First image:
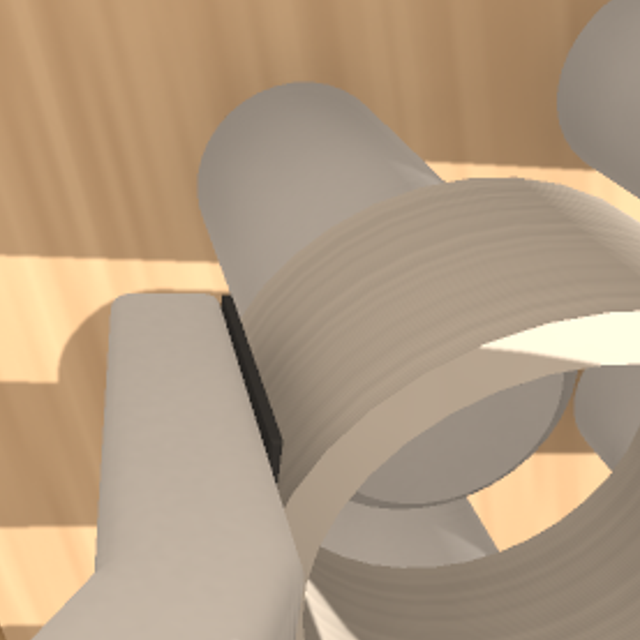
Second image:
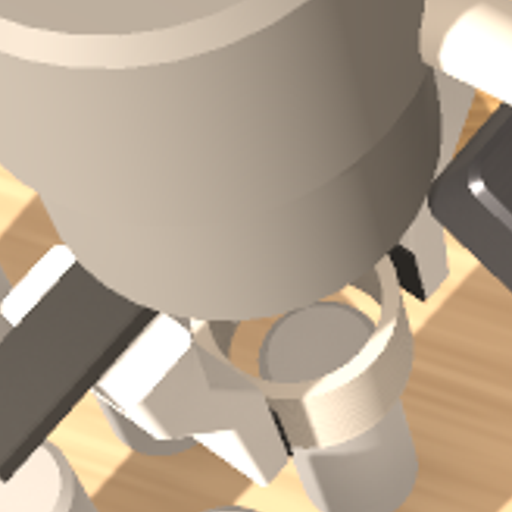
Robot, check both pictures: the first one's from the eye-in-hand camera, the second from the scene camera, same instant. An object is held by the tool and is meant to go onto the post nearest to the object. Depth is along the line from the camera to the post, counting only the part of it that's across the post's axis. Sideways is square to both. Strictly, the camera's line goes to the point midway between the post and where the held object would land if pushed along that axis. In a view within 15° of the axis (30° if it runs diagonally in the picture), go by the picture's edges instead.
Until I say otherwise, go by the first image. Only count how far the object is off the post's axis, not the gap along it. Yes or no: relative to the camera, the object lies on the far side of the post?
Yes
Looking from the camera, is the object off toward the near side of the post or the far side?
Far side
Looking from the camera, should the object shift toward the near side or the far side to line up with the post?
Near side
